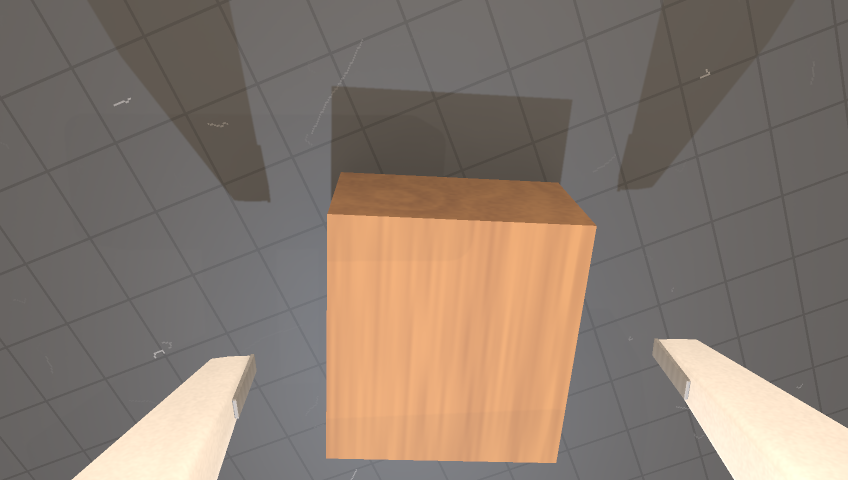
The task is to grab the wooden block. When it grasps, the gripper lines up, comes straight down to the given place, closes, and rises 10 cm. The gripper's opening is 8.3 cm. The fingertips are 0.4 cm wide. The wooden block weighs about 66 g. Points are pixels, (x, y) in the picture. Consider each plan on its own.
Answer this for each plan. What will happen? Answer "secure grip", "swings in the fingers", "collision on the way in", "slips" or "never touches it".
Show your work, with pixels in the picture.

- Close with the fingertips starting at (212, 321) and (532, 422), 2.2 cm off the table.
Way in: a finger hits the wooden block at (539, 456).
Answer: collision on the way in

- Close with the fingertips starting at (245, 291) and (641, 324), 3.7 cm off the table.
Way in: clear.
Between the pads: nothing. They close 0.4 cm short of it.
Answer: never touches it

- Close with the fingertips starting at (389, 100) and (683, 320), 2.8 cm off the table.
Way in: clear.
The fingers overlap it by 0.4 cm from their tips.
They meet a corner or a slope.
That's too steep for friction to hold.
Answer: slips
